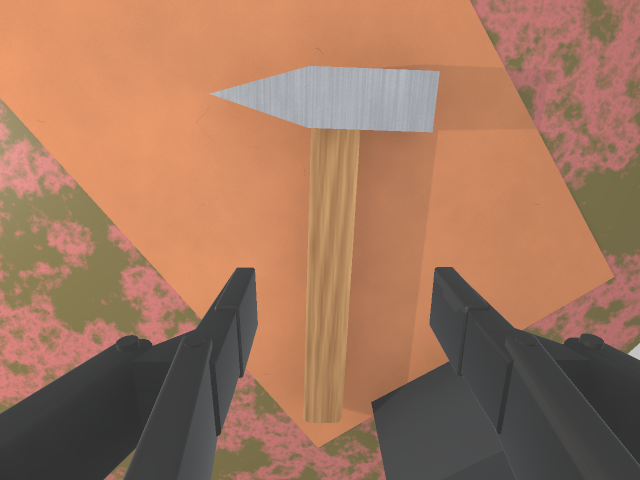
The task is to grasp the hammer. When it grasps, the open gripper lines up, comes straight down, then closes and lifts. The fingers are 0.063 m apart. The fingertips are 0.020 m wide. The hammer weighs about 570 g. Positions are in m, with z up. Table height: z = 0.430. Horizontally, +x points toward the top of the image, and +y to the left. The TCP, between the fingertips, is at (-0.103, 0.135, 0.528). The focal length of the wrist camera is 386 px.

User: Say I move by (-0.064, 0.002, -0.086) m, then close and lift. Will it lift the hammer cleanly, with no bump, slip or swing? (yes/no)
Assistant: no

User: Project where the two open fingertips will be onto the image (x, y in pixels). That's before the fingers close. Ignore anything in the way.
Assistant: (278, 330) and (379, 330)

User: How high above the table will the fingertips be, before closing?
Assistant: 0.012 m

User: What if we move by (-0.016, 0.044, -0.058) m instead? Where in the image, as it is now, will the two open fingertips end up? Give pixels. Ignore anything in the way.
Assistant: (189, 276) and (312, 275)

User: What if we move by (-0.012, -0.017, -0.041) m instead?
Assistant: (307, 281) and (440, 281)

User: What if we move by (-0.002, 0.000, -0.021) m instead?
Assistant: (264, 279) and (416, 278)

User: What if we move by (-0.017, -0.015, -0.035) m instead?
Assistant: (301, 297) and (438, 297)

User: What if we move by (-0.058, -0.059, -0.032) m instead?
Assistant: (393, 377) and (523, 376)

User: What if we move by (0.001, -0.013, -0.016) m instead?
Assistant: (295, 277) and (452, 277)

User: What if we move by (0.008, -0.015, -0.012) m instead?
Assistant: (299, 264) and (463, 263)
